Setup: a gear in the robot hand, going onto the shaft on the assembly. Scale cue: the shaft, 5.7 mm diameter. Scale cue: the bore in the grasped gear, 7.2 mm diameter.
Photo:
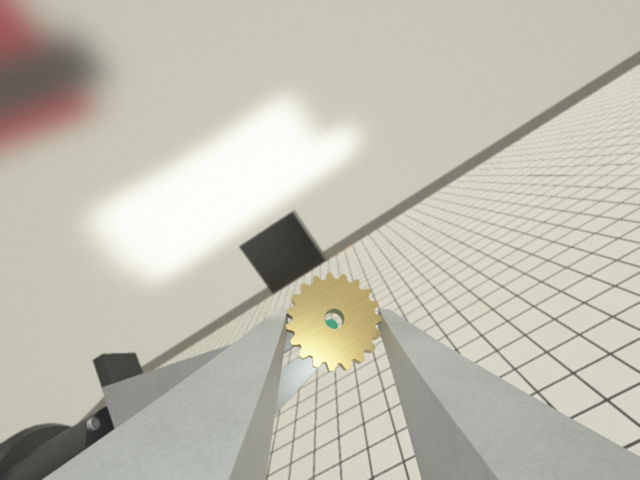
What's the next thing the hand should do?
Swing the gear's back end 2° to the left and 3° toward the bottom of the picture, pivoting on its leading end. Then slide it straight on.
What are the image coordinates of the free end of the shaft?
[330, 326]
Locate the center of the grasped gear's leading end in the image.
[332, 322]
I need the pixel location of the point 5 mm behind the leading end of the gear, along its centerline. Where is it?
[333, 320]
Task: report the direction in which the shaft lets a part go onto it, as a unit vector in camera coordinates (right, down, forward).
[-0.01, 0.37, 0.93]
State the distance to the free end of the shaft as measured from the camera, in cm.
13.4 cm
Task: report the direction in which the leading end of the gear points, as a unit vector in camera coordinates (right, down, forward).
[-0.05, 0.42, 0.91]
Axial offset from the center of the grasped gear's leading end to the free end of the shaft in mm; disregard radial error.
Hard to tell from nearly end-on: about 0 to 10 mm. A side view would settle it.
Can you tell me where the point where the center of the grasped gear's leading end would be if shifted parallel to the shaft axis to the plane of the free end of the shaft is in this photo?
[331, 325]
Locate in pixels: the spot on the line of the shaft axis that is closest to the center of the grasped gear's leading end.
[331, 323]
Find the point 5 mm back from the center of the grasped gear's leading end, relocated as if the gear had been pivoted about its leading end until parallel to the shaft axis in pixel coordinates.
[333, 320]
